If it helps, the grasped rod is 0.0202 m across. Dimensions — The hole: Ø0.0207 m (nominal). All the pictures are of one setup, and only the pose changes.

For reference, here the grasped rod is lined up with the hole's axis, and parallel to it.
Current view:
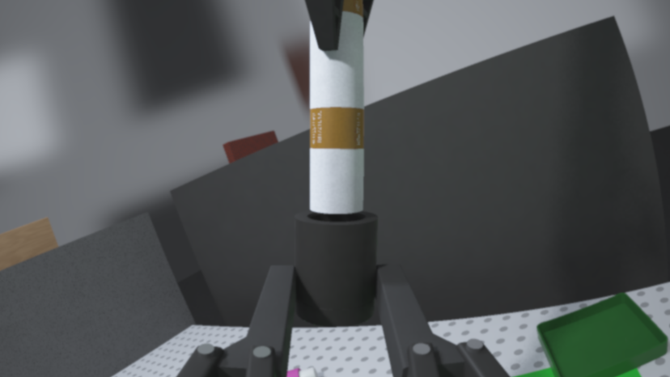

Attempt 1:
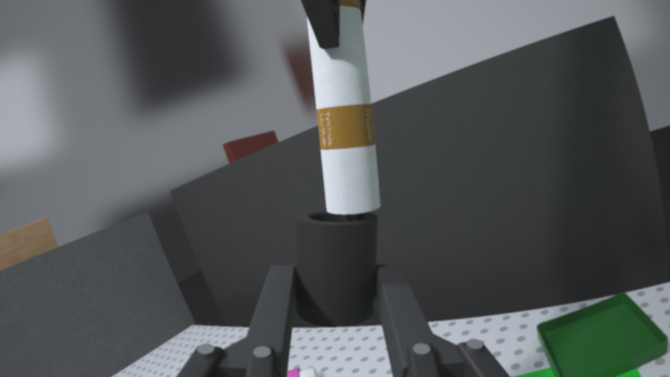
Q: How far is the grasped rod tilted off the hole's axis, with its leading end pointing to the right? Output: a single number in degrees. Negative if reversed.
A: +6

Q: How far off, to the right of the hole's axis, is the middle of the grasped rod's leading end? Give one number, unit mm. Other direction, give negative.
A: +6.5

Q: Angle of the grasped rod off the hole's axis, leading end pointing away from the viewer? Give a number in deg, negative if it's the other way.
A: +2
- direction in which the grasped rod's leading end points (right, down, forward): [0.10, 0.98, 0.15]

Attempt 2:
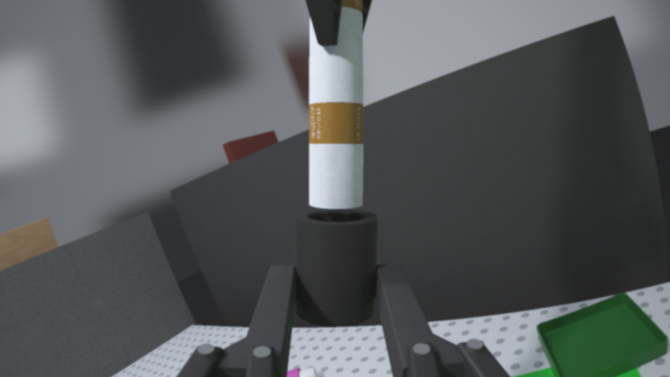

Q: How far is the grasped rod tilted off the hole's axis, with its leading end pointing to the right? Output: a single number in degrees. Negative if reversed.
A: 0

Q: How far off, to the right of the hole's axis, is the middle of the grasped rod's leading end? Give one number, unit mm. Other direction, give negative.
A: -0.2

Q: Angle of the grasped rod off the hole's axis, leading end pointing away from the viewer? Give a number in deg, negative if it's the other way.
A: 0
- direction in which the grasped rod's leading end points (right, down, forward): [0.00, 0.99, 0.12]

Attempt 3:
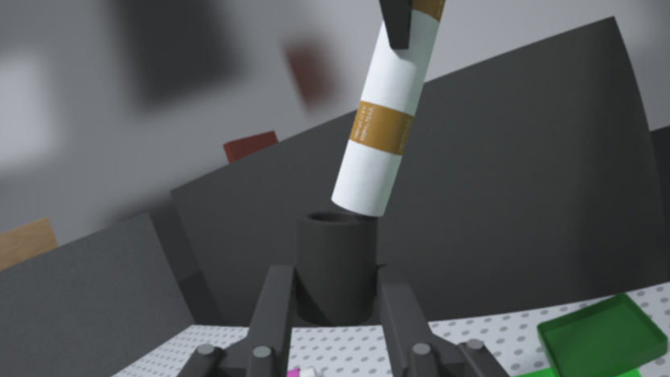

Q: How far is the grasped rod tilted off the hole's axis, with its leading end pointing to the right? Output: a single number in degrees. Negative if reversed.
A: -16

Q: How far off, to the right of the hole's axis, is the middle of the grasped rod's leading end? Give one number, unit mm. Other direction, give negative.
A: +8.0

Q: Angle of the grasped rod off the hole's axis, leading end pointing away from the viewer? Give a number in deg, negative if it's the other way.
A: +4
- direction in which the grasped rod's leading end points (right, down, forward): [-0.27, 0.94, 0.21]

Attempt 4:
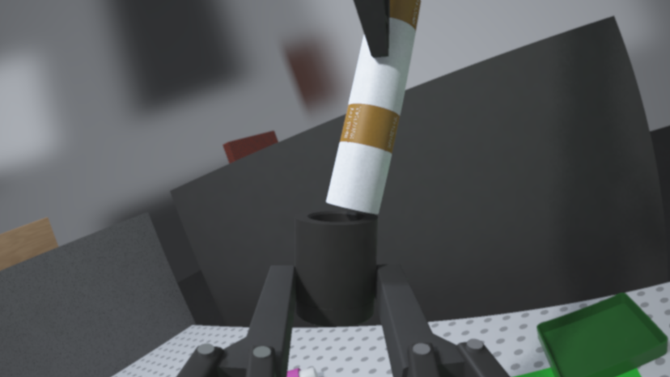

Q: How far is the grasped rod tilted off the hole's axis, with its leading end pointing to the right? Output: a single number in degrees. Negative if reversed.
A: -12

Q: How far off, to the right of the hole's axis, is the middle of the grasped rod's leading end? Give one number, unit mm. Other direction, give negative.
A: +6.0

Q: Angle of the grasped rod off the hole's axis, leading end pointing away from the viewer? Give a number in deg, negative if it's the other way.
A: -7
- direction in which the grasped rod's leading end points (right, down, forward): [-0.22, 0.97, 0.01]

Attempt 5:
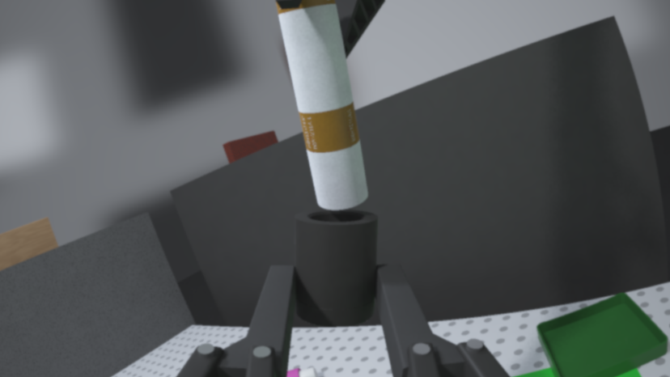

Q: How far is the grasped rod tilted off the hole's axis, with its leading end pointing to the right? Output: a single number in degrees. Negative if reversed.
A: +10

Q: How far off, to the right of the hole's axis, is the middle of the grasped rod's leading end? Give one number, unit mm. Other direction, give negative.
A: +2.4

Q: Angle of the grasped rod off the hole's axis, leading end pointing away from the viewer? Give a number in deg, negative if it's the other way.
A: +18
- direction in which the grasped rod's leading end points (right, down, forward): [0.19, 0.90, 0.40]

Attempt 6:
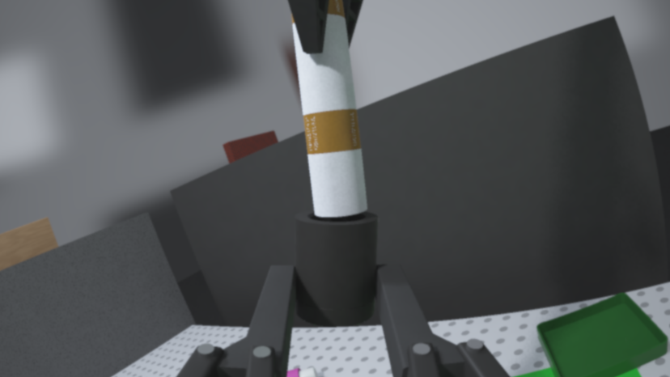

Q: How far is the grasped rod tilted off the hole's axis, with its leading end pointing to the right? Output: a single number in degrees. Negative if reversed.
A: +7

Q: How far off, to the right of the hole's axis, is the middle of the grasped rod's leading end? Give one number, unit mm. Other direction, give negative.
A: +1.8

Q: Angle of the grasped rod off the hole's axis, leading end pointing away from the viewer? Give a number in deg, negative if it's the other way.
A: +1
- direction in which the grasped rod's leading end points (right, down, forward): [0.12, 0.99, 0.12]

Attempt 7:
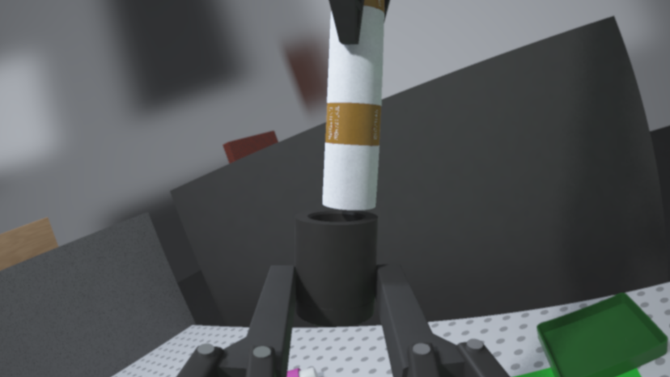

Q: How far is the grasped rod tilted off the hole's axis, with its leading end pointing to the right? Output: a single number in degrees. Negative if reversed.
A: -2

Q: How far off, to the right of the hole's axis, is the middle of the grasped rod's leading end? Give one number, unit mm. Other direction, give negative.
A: +4.8

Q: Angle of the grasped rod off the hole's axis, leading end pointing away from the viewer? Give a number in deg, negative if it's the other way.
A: +2
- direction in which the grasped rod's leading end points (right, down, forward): [-0.04, 0.99, 0.15]
